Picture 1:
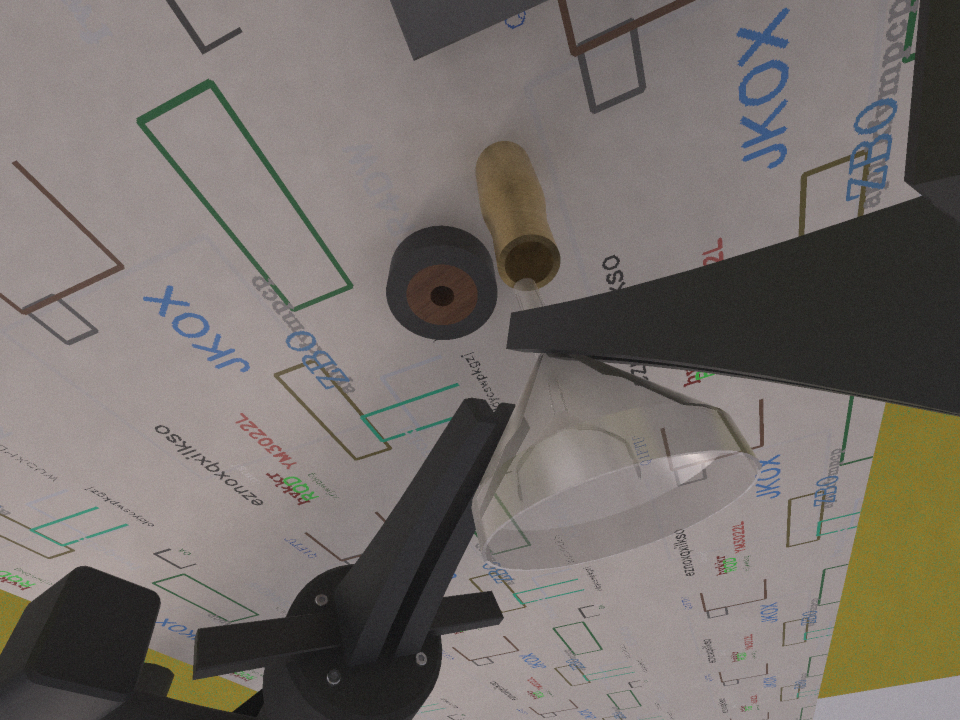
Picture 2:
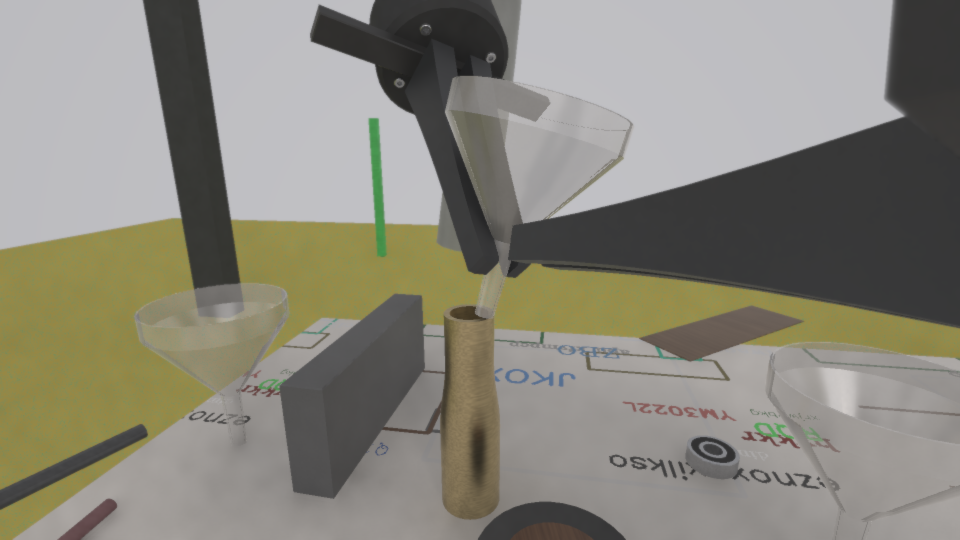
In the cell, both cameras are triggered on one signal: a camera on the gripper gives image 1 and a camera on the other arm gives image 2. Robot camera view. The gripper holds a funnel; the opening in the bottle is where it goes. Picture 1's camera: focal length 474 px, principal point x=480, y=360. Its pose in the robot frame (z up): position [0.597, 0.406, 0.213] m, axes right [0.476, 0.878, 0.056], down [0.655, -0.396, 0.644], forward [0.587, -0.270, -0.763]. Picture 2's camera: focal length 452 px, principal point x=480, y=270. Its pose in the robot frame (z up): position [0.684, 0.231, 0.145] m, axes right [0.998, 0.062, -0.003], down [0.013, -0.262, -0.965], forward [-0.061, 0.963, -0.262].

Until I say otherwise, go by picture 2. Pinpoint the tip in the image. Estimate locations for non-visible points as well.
x=484, y=314

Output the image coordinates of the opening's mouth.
x=469, y=312

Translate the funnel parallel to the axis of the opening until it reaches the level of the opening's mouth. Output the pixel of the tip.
x=484, y=317

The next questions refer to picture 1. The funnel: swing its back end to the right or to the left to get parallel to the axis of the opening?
left

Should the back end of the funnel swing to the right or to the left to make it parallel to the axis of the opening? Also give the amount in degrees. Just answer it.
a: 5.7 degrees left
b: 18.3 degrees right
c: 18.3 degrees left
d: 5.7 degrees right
a

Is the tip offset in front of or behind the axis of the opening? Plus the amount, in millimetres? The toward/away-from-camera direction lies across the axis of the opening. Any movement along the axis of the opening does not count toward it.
behind, 6.8 mm

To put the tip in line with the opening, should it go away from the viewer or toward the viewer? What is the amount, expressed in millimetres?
toward, 6.8 mm

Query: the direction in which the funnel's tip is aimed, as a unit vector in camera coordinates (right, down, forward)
[-0.22, -0.77, 0.60]

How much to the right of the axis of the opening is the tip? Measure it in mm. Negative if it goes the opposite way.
-3.1

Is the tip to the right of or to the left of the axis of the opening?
left

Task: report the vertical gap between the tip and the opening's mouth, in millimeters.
1.0 mm

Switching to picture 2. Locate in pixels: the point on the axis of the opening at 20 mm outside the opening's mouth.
x=468, y=261

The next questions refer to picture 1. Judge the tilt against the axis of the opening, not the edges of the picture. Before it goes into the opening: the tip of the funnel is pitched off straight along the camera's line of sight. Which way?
Toward the lens

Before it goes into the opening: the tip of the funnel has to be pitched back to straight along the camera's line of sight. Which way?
Away from the lens

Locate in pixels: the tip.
x=524, y=286

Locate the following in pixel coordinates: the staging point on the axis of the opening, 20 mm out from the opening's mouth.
x=538, y=299

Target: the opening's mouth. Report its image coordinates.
x=529, y=264

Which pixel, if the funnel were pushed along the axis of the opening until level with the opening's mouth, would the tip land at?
x=524, y=285
